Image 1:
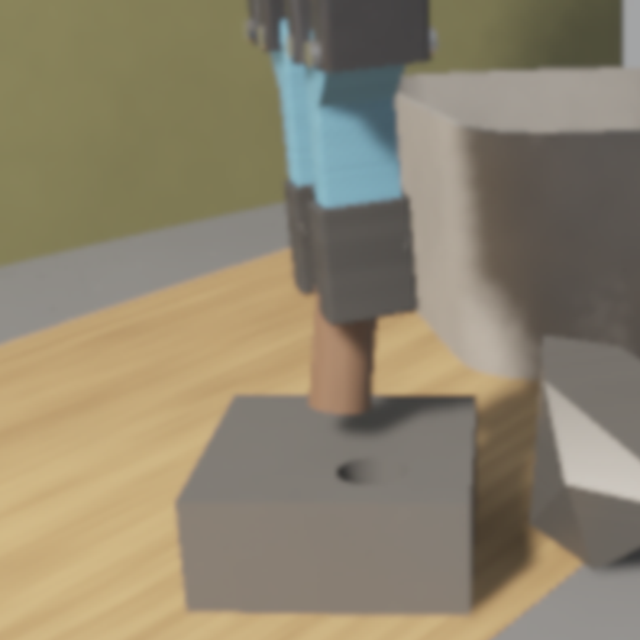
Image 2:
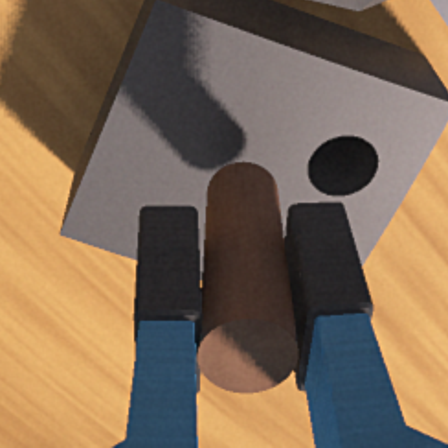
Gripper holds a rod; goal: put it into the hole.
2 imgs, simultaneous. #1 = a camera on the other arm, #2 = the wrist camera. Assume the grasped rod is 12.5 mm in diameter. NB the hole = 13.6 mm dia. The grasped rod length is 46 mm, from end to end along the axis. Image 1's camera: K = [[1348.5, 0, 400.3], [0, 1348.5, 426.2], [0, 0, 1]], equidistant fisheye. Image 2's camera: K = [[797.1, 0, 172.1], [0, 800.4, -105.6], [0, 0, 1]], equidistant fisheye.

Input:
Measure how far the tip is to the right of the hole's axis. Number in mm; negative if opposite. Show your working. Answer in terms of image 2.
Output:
Tip at [242, 193], hole at [343, 166]
Gap along the axis ≈ 6.9 mm
Pushed straight in, it lands at [240, 172]
Its miss has a component of 102.0 px left
Scale that way ≈ 5.44 px/mm
Offset = 102.0 / 5.44 = 18.8 mm
Final answer: -18.8

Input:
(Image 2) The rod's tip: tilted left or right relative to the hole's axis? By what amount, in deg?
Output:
1° right

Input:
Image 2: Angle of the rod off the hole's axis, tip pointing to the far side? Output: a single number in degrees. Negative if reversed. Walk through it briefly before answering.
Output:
Tip at [242, 193]
30 mm back along its center line: [245, 287]
If it were straight, that would be at [253, 306]
The difference has a component of 19.5 px to the near side
At about 5.05 px/mm, that's 19.5 / 5.05 = 3.9 mm
Its tail end leans asin(3.9 / 30) = 7° that way, so its tip points to the far side
Final answer: 7
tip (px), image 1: [340, 405]
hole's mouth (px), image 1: [371, 471]
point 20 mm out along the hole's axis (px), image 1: [367, 369]
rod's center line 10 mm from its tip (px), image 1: [343, 356]
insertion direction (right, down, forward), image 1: [0.03, 0.94, 0.35]
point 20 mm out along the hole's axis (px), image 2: [363, 230]
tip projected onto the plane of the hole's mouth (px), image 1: [341, 437]

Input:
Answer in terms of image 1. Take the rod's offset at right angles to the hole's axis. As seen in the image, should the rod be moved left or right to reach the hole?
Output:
Right
